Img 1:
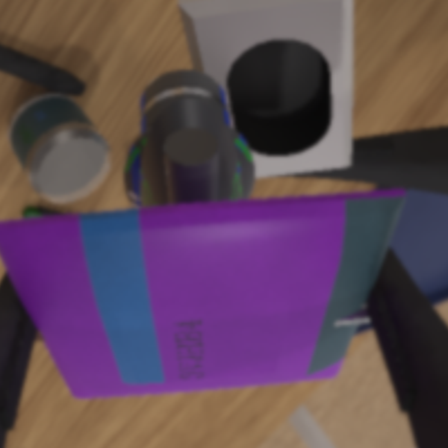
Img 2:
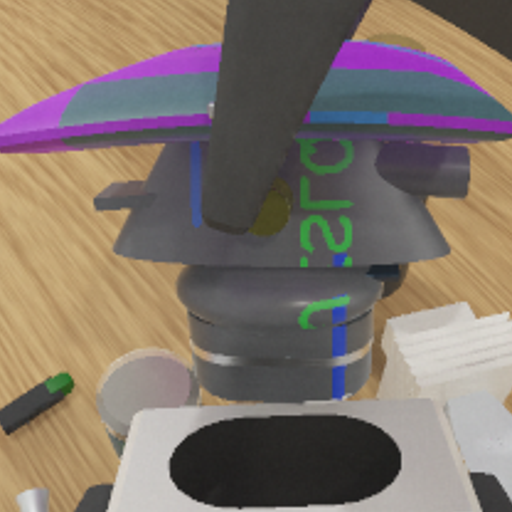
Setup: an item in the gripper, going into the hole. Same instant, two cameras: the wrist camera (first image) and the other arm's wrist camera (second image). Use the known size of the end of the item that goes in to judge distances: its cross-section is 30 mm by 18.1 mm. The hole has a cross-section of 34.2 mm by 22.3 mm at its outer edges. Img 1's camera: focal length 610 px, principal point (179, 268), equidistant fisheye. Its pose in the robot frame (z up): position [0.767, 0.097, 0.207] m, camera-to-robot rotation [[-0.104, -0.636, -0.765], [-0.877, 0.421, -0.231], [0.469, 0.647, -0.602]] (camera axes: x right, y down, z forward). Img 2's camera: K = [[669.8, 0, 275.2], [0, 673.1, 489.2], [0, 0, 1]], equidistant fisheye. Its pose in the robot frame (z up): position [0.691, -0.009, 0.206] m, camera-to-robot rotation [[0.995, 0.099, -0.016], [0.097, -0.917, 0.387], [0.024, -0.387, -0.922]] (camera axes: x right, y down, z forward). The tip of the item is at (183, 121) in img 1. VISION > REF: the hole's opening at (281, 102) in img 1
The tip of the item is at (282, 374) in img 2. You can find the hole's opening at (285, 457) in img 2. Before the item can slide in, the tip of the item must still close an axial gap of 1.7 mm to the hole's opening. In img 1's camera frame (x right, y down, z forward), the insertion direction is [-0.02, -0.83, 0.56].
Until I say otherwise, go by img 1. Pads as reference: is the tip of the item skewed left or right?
Left

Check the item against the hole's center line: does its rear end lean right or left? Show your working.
Tip at (183, 121)
50 mm back along its center line: (203, 325)
If it were straight, that would be at (190, 327)
The difference has a component of 13.1 px right
At about 6.0 px/mm, that's 13.1 / 6.0 = 2.2 mm
Its rear end leans asin(2.2 / 50) = 3° that way, so its tip points left
Final answer: Right

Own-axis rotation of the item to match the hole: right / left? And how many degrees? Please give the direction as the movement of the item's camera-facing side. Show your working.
Across its tip, its midline runs from (144, 124) to (223, 118)
Matched to the hole, that would run from (145, 128) to (223, 114)
So it's rolled about 8° right
Final answer: Left, 8°

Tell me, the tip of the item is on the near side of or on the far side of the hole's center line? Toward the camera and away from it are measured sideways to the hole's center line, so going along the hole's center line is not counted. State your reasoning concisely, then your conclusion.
Img 1: tip at (183, 121), hole at (281, 102)
Img 2: tip at (282, 374), hole at (285, 457)
Let g be the gap along the axis, d the offset away from img 1's camera, and s the offset to the right in img 1
s ≈ -21.4 mm
In img 1 it looks -0.2 mm out along the axis: 0.66 g + 0.74 d + 0.09 s = -0.2
In img 2 it looks 0.0 mm across the axis (right is positive): -1.0 d - 0.04 s = 0.0
Solving: g = 1.7 mm, d = 0.9 mm
Final answer: Far side
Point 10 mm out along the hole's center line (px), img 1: (287, 134)
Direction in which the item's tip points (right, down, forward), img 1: [-0.06, -0.83, 0.56]
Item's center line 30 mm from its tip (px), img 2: (275, 204)
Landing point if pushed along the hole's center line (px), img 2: (282, 383)
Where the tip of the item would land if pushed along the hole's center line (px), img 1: (183, 116)

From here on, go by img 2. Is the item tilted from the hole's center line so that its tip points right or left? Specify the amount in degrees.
0°
